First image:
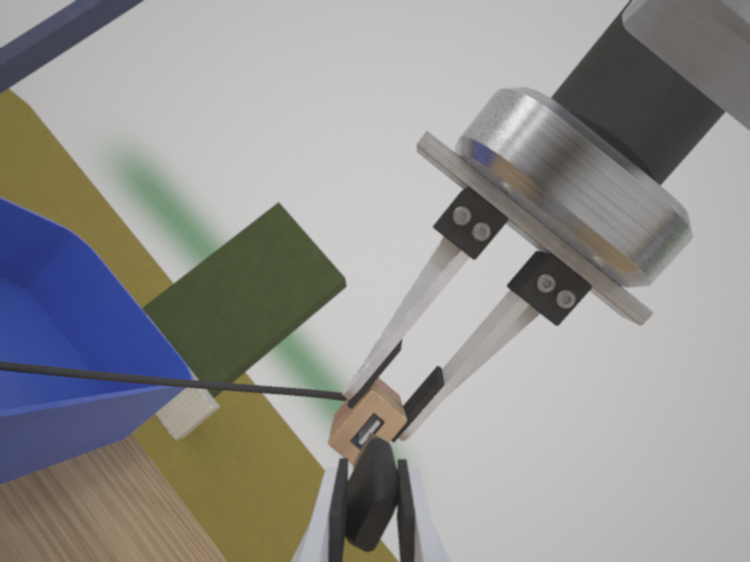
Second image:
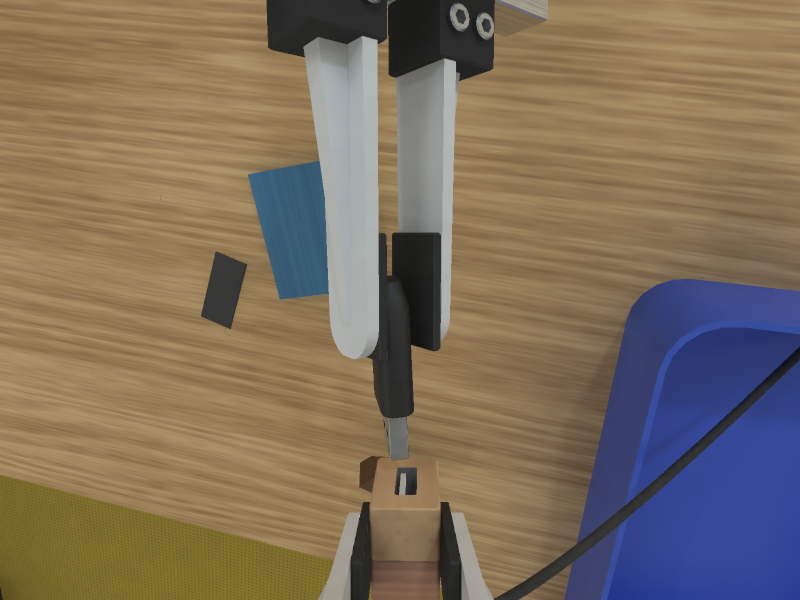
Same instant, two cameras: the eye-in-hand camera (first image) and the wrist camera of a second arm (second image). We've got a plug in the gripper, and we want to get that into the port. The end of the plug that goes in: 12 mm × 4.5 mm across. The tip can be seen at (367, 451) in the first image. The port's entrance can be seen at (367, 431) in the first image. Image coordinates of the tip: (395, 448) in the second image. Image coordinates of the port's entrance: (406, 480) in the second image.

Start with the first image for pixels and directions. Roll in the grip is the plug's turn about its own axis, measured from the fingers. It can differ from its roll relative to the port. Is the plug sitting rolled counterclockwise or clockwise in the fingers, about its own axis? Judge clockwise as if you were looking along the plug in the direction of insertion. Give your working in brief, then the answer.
Across its tip, its midline runs from (361, 448) to (373, 454)
Square in the fingers, that would run from (360, 451) to (374, 451)
So it's rolled about 27° clockwise
=> clockwise
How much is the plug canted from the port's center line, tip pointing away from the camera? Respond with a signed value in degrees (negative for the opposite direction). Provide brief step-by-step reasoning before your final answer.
If it were straight, the plug would be seen about 20° from end-on
It's seen about 22° from end-on
Its tail end leans 22 - 20 = 2° farther from the camera, so its tip points closer to the camera
=> -2
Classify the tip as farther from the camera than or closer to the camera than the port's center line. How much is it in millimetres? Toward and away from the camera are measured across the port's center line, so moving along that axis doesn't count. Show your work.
The first image: tip at (367, 451), port at (367, 431)
The second image: tip at (395, 448), port at (406, 480)
Let g be the gap along the axis, d the offset away from the first image's camera, and s the offset to the right in the first image
s ≈ -0.1 mm
In the first image it looks 6.0 mm out along the axis: 0.31 g + 0.95 d = 6.0
In the second image it looks 7.5 mm out along the axis: 0.87 g + 0.39 d - 0.32 s = 7.5
Solving: g = 6.7 mm, d = 4.1 mm
=> farther, 4.1 mm
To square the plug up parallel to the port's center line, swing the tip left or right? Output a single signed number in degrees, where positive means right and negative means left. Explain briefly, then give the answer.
Tip at (367, 451)
30 mm back along its center line: (372, 497)
If it were straight, that would be at (368, 494)
The difference has a component of 4.0 px right
At about 3.9 px/mm, that's 4.0 / 3.9 = 1.0 mm
Its tail end leans asin(1.0 / 30) = 2° that way, so its tip points left
=> 2
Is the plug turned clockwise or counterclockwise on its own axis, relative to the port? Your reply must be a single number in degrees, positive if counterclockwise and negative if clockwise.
12
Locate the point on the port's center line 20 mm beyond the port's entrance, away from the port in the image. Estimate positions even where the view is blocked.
(367, 454)
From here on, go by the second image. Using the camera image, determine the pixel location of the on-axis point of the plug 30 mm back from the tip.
(389, 332)
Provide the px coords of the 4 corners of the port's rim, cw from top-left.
(397, 467), (417, 467), (416, 495), (394, 494)
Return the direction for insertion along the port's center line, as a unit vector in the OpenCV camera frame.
[0.01, 0.99, 0.17]
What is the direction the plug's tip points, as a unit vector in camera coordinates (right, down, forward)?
[0.05, 0.98, 0.17]
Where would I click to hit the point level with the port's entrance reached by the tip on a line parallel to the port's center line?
(396, 473)
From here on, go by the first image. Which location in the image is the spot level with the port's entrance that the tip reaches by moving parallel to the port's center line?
(367, 444)
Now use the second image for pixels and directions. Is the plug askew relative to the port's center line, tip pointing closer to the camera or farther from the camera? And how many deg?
0°
